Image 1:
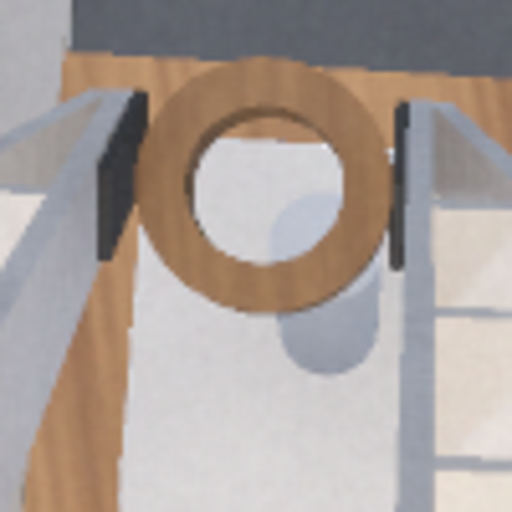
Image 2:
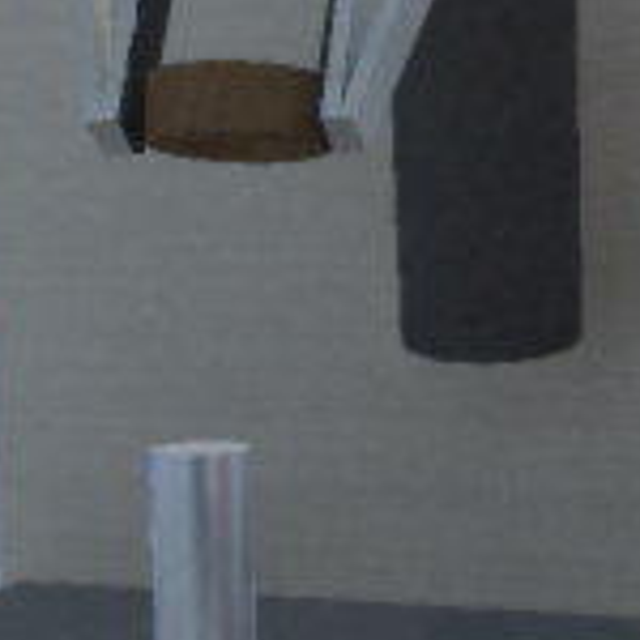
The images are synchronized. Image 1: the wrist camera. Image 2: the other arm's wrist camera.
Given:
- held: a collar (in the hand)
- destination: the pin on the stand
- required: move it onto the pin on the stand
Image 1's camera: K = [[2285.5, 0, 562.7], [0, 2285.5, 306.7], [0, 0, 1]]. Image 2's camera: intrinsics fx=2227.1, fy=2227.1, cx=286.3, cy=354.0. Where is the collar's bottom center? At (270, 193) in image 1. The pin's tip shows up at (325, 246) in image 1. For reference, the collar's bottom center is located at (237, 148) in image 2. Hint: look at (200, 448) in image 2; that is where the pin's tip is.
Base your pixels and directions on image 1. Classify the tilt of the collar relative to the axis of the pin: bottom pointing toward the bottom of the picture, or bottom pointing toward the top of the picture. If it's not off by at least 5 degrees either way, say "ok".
Up
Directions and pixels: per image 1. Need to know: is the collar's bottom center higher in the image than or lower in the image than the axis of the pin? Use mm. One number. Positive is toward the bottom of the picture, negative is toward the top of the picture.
4
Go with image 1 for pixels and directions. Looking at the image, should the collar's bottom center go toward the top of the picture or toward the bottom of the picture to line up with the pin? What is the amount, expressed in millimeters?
Up, 4 mm
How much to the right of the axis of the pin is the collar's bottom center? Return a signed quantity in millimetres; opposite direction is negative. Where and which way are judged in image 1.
-4
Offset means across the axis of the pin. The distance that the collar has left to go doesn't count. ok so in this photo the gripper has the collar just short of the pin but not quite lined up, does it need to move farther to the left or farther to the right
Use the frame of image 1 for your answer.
farther to the right
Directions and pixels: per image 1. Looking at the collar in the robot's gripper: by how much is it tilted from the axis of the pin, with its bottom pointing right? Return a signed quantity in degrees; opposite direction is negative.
1
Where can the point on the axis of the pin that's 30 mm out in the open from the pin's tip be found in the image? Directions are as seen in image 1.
(322, 152)
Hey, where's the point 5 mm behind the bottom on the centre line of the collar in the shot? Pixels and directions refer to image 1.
(266, 187)
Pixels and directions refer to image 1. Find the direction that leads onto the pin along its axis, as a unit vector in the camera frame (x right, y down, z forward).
[-0.09, 0.22, 0.97]
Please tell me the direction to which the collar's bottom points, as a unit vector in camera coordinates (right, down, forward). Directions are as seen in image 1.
[-0.07, 0.05, 1.00]
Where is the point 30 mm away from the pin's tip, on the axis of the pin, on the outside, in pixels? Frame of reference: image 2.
(190, 157)
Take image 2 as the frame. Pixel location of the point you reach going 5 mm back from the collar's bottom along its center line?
(239, 100)
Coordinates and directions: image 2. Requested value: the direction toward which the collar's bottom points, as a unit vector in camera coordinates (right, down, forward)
[-0.04, 1.00, -0.08]
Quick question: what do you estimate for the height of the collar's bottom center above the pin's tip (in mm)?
31 mm
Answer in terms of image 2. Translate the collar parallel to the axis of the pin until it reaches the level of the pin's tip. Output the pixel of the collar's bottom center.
(246, 443)
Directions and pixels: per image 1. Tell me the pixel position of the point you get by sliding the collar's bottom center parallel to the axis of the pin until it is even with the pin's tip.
(281, 284)
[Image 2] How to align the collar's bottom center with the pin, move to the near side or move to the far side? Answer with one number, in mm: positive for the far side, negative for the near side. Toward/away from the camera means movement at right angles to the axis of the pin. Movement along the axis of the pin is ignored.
-2
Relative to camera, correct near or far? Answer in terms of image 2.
Near
